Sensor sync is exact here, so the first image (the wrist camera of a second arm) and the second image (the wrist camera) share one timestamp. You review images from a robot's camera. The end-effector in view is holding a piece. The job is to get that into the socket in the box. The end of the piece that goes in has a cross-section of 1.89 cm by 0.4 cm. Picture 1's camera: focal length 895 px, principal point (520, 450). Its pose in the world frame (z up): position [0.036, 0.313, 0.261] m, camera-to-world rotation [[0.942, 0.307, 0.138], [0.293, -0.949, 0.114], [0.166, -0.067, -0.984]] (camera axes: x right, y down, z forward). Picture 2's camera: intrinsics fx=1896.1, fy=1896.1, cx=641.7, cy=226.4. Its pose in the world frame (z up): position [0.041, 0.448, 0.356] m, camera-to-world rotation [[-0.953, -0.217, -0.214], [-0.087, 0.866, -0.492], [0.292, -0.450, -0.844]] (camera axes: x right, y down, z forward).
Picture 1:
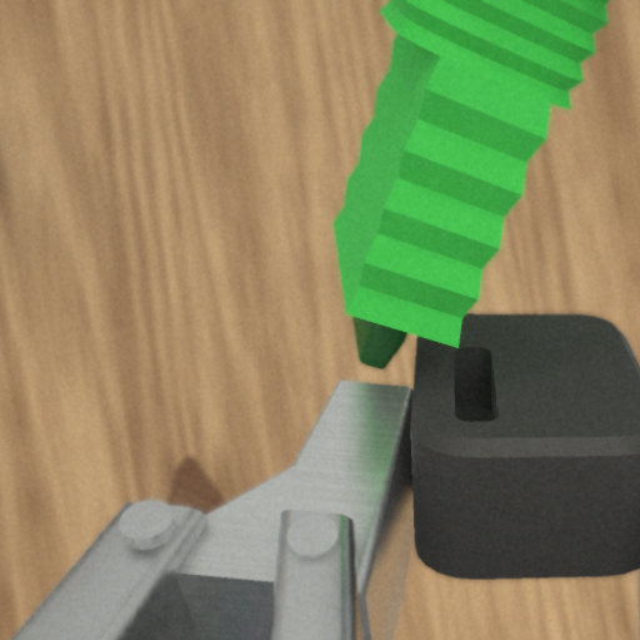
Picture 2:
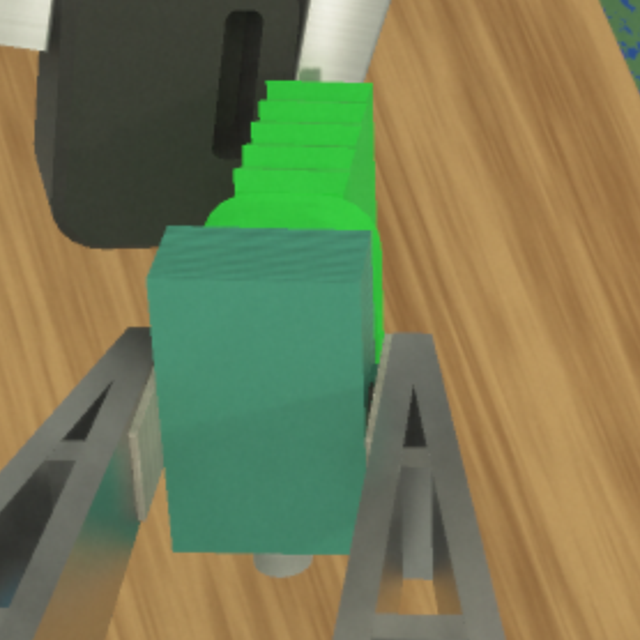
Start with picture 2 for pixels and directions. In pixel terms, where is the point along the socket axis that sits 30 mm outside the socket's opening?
(300, 214)

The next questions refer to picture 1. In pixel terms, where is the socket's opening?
(474, 381)

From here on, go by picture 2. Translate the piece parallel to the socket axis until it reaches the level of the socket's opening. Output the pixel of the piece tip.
(330, 158)

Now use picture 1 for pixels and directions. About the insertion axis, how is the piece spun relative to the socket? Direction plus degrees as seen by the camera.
CCW 9°

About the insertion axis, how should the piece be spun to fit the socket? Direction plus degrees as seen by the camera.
CW 9°

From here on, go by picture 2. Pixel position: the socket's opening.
(237, 86)

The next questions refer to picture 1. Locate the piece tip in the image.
(367, 339)

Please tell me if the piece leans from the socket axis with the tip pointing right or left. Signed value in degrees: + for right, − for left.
-22

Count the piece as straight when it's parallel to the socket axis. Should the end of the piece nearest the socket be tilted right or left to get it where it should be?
right

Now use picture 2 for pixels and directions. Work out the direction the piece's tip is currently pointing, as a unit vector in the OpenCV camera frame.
[-0.02, -0.48, 0.88]

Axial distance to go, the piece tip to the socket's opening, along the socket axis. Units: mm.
1.0 mm

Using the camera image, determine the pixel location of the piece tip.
(332, 162)

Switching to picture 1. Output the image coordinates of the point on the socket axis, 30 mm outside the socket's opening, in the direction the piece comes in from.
(475, 87)

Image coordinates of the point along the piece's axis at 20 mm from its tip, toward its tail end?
(427, 177)

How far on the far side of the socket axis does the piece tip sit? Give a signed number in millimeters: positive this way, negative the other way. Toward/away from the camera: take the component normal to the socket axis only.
10.0

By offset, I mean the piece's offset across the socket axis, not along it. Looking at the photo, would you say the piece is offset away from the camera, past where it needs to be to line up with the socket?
Yes

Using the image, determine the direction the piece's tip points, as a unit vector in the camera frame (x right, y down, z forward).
[-0.39, 0.82, 0.42]

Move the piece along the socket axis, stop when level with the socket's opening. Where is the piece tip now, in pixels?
(368, 347)

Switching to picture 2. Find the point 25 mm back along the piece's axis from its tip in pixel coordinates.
(304, 264)

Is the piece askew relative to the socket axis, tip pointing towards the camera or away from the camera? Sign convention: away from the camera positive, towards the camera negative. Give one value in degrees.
11

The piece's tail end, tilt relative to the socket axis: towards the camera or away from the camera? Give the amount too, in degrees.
towards, 11°
